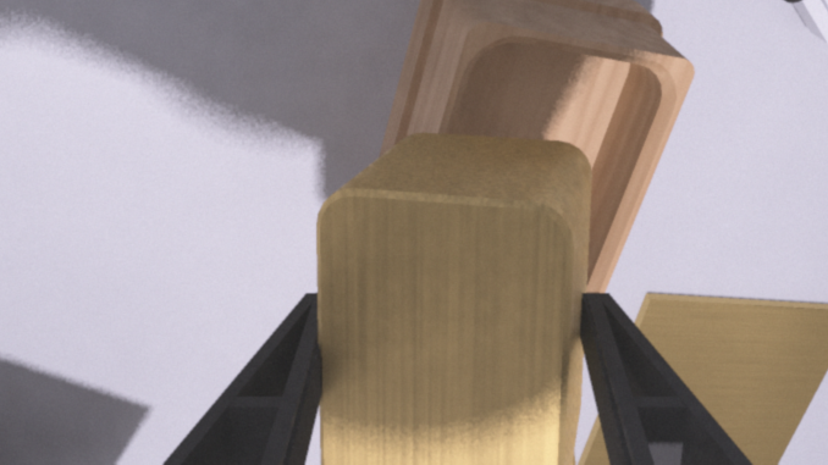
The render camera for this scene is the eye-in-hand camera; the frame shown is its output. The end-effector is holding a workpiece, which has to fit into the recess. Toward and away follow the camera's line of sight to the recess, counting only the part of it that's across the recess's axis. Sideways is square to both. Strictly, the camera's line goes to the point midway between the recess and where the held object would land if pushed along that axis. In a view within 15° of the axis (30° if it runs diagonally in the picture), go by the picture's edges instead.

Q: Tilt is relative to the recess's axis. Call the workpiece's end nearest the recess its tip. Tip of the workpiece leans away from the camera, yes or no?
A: Yes

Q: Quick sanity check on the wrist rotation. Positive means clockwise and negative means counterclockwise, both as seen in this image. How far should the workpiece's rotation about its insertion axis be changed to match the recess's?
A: 15°

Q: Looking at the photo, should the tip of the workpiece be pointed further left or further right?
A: It should be pointed further left.

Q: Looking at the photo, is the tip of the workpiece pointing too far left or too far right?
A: It's pointing too far right.

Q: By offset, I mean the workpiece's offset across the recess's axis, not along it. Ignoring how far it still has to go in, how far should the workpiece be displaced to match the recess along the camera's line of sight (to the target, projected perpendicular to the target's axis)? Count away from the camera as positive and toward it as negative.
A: -2.2 mm

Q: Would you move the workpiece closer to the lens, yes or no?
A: Yes

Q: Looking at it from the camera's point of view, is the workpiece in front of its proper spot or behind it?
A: behind

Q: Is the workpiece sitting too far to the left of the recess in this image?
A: Yes
